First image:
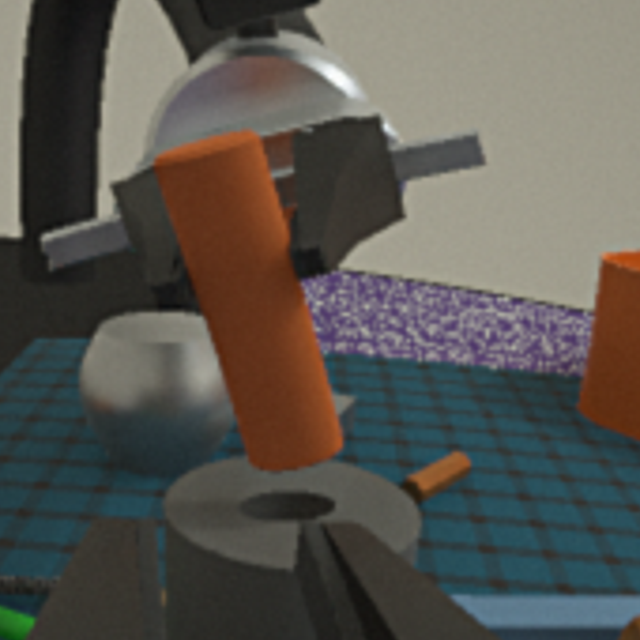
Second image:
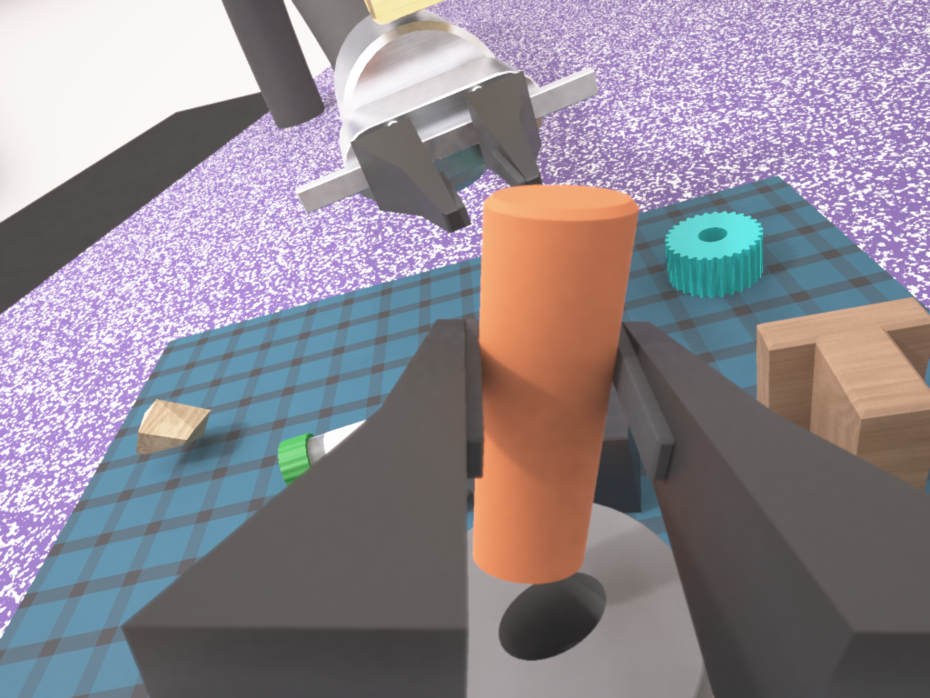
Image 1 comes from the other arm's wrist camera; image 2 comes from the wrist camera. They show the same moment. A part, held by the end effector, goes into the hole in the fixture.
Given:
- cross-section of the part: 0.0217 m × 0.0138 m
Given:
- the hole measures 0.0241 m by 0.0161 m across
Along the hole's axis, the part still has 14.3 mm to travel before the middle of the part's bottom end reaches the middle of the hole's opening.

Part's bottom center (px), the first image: (297, 456)
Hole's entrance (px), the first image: (287, 506)
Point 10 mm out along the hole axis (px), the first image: (290, 466)
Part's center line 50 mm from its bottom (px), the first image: (236, 247)
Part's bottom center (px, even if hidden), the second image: (527, 559)
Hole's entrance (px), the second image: (552, 614)
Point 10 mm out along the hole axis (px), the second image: (542, 587)
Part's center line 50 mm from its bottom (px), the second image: (548, 336)
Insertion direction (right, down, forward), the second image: [0.28, 0.76, 0.59]
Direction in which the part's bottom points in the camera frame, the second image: [-0.01, 0.86, 0.50]
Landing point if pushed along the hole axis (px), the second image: (542, 597)
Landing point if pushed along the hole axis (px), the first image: (293, 514)
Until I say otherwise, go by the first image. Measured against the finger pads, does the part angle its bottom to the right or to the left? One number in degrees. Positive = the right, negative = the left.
0
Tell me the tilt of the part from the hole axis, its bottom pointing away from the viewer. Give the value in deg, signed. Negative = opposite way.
7
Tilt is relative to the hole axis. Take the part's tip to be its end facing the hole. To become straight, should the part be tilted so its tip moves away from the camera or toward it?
It should be tilted so its tip moves toward the camera.
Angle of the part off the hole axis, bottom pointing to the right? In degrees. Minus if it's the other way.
17
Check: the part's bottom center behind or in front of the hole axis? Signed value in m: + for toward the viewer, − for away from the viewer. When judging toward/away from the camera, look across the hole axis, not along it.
0.004
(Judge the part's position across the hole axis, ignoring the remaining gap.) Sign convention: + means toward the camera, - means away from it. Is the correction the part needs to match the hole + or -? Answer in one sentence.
The correction is -.
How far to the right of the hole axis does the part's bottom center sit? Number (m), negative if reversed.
0.001
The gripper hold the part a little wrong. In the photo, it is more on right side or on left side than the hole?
Right side
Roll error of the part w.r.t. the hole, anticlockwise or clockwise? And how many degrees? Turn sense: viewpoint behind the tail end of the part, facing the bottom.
Clockwise, 23 degrees
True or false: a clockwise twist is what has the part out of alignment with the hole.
True
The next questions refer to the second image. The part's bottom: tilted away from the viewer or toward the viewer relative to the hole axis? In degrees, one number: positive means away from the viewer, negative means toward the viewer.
-3
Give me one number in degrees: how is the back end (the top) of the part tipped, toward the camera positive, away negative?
-3°
